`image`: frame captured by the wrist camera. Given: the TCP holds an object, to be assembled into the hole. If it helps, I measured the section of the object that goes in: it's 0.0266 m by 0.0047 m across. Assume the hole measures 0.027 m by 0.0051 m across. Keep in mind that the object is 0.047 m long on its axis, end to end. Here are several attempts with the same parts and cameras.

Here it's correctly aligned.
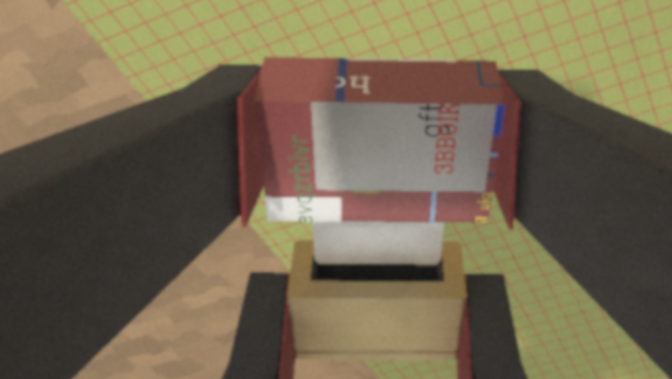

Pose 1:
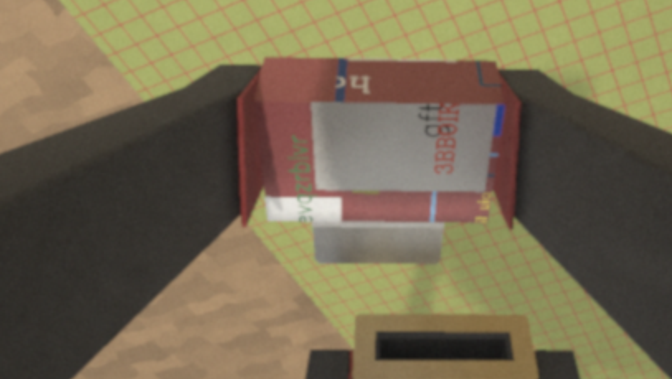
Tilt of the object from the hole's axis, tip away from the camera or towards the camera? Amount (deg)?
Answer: 0 deg
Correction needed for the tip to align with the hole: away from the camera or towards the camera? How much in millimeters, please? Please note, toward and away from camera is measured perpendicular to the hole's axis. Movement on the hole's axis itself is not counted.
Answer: 13.3 mm towards
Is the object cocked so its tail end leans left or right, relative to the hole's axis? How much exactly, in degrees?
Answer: 0 deg
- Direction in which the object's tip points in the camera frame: [-0.03, 0.79, 0.61]
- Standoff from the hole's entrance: 11.8 mm

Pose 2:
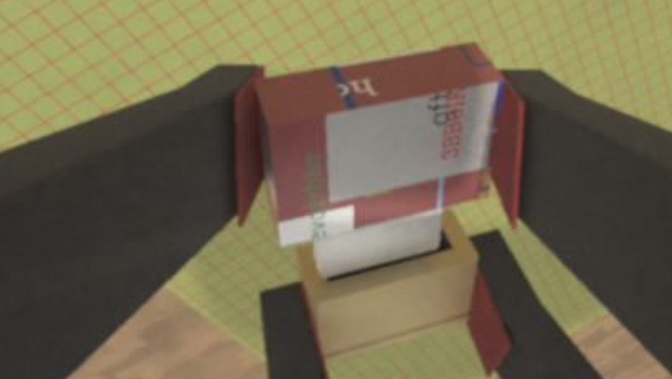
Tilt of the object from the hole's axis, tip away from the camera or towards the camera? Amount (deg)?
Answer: 0 deg
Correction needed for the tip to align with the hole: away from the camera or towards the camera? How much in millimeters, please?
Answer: 2.7 mm away
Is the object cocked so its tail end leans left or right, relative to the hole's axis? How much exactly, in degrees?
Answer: 0 deg
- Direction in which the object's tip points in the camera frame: [-0.03, 0.79, 0.61]
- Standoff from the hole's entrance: 2.4 mm

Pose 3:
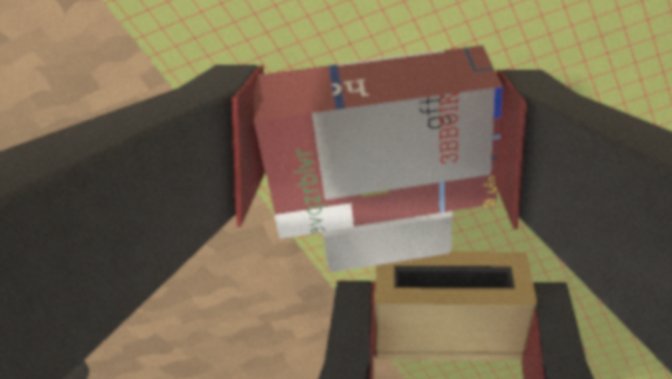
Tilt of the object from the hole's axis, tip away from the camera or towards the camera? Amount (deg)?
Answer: 1 deg away
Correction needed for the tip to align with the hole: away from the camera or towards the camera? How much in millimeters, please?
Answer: 10.3 mm away
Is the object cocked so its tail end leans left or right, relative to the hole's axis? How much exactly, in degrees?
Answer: 4 deg left
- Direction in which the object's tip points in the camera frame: [0.04, 0.78, 0.62]
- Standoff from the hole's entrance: 18.5 mm

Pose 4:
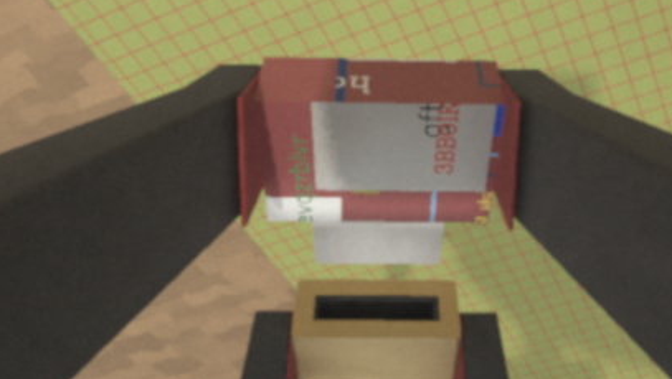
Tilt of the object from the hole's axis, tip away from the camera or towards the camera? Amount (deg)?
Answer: 0 deg
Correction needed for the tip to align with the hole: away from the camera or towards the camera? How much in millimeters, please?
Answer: 0.1 mm away
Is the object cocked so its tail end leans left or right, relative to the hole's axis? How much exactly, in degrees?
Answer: 0 deg
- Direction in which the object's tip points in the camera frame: [-0.03, 0.79, 0.61]
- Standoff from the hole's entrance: 18.7 mm

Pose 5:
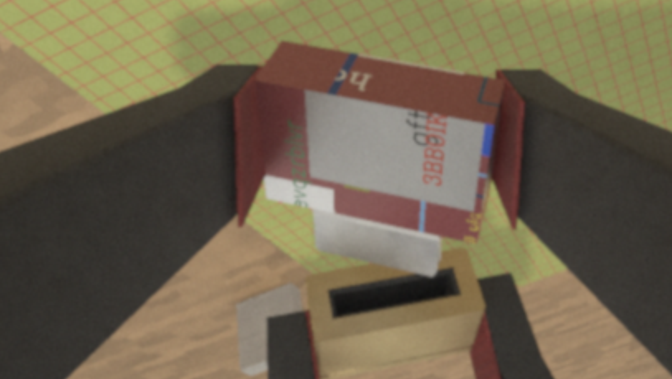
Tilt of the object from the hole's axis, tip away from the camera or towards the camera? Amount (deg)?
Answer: 11 deg towards
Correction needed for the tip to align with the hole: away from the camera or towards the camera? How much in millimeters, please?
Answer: 3.6 mm towards
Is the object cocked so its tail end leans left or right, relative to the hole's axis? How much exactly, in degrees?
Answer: 2 deg left
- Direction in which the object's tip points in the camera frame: [-0.03, 0.79, 0.61]
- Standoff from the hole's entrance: 9.3 mm

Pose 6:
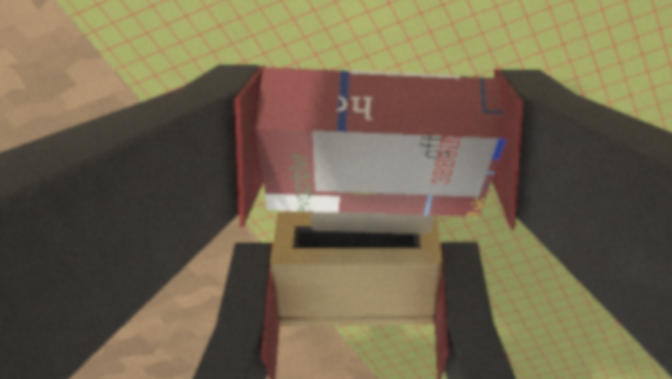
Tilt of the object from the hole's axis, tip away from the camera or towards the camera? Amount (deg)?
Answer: 16 deg away
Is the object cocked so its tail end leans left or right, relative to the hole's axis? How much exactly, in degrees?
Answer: 2 deg right
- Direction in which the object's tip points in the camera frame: [-0.08, 0.59, 0.81]
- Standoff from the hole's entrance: 4.7 mm
